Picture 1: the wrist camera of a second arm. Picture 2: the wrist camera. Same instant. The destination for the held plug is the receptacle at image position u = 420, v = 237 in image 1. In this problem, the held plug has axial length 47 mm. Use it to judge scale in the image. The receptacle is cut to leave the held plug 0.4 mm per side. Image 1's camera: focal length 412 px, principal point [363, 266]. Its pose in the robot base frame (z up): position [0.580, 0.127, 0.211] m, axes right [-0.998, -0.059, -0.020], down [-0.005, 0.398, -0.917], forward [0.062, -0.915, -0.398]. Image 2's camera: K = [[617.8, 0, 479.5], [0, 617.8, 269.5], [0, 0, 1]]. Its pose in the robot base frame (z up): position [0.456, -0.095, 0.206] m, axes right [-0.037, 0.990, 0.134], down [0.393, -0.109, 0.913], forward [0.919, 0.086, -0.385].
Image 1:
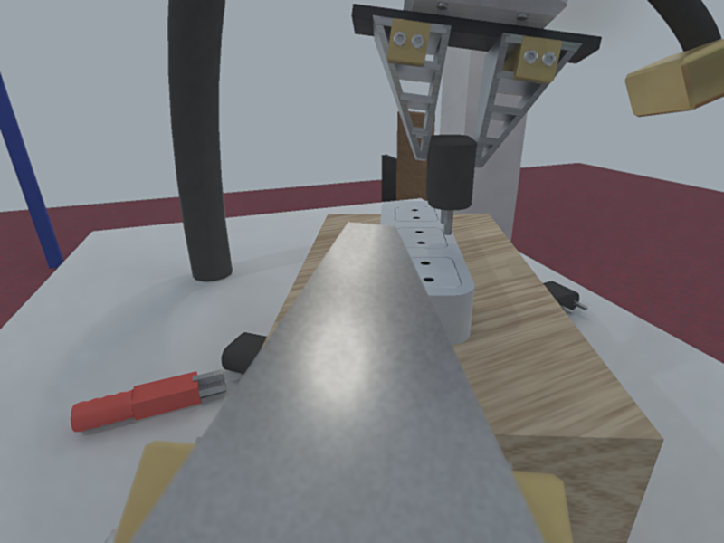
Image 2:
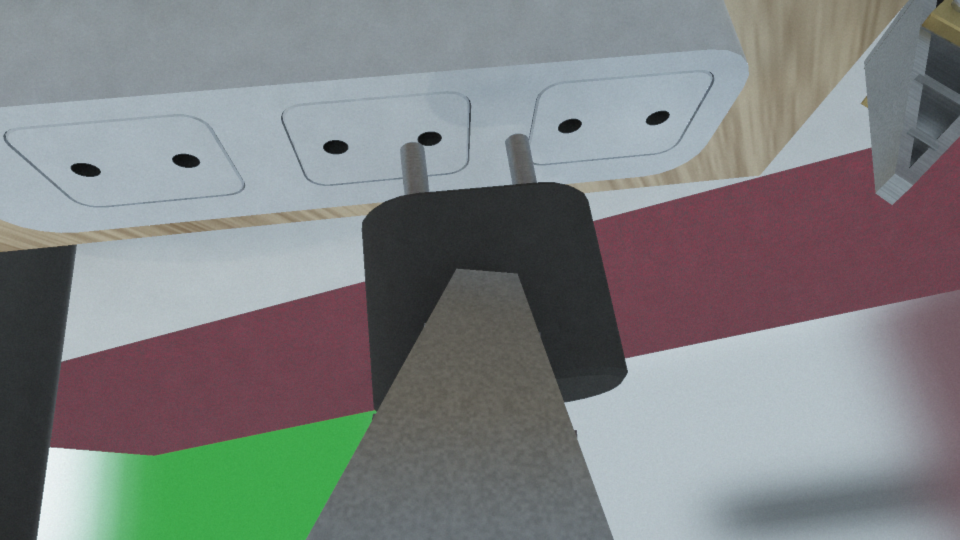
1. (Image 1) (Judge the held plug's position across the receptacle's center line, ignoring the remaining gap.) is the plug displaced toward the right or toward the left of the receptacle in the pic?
toward the right
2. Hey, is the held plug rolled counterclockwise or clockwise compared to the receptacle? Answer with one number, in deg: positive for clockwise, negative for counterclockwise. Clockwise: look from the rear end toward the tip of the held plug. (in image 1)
1
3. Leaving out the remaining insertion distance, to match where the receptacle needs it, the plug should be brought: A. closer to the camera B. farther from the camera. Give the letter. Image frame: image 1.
B
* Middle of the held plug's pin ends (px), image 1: [445, 228]
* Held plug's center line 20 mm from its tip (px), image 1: [448, 191]
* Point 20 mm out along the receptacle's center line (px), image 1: [421, 203]
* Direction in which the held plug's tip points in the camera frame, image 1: [0.02, 0.92, 0.40]
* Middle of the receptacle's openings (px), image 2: [383, 143]
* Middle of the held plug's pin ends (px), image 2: [464, 142]
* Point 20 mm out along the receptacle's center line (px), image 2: [390, 230]
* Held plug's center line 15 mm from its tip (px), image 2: [475, 216]
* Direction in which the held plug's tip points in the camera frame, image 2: [-0.13, -0.91, 0.39]
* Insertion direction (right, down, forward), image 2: [-0.13, -0.91, 0.39]
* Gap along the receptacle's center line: 10.2 mm
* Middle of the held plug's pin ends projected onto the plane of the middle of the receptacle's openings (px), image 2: [457, 97]
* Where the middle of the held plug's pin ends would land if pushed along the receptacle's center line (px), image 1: [444, 246]
